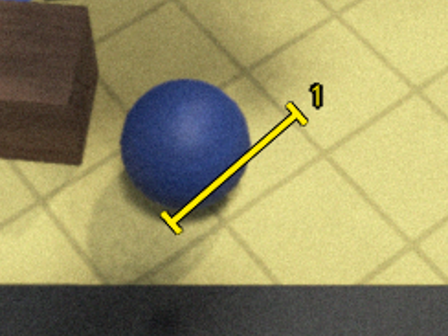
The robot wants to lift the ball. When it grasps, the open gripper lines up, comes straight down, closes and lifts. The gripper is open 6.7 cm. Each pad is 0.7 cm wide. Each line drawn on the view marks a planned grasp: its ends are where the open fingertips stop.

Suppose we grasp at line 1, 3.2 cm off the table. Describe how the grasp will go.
A finger catches its edge, and pushes it aside.
